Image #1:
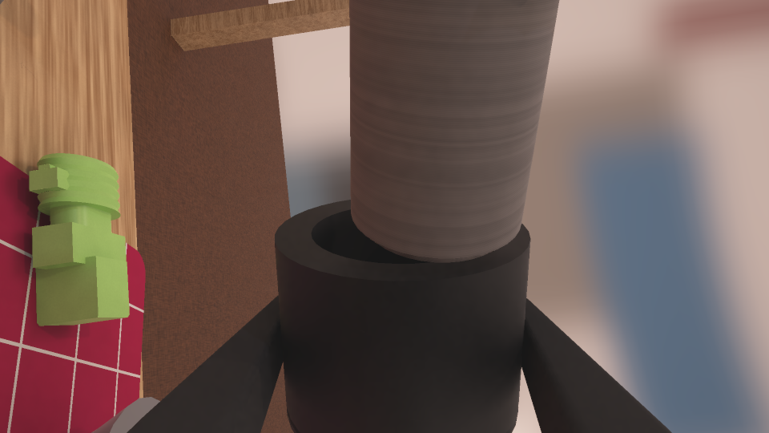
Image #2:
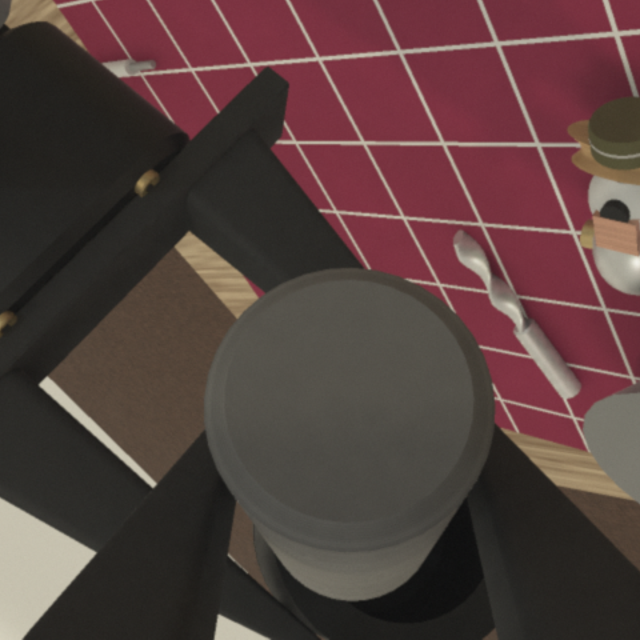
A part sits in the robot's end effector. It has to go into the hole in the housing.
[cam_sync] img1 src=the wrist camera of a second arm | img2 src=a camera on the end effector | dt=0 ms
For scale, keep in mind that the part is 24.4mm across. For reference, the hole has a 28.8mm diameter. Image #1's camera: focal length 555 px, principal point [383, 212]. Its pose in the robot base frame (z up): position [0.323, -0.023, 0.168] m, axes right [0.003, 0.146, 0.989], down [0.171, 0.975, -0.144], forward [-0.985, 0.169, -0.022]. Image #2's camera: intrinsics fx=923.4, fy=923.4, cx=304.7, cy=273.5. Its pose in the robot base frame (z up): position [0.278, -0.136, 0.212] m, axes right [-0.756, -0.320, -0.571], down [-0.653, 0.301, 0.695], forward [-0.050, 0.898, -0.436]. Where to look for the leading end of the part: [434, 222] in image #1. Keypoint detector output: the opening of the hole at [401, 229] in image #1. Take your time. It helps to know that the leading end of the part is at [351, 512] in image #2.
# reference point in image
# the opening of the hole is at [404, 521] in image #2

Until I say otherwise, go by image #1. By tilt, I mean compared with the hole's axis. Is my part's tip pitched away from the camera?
Yes.

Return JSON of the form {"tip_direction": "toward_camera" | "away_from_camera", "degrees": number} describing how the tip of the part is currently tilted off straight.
{"tip_direction": "away_from_camera", "degrees": 12}

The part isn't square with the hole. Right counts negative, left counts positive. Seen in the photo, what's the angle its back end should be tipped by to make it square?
3°

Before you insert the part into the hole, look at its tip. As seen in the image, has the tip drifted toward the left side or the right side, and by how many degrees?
The left side, 3 degrees

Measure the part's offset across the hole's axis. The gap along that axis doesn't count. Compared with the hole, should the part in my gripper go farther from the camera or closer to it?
It should go farther from the camera.

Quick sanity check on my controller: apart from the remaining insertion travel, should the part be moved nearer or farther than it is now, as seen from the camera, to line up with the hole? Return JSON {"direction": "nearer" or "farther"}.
{"direction": "farther"}
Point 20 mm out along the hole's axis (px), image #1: [401, 103]
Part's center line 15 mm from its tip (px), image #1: [442, 125]
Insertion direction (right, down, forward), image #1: [0.01, 0.96, 0.30]
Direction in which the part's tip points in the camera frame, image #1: [-0.02, 0.87, 0.49]
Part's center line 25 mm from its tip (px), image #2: [350, 481]
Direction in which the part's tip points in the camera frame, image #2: [0.05, 0.39, 0.92]
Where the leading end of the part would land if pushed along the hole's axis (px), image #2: [346, 513]
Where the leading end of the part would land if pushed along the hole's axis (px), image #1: [434, 245]

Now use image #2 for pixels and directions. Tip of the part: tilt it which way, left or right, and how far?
11° to the left
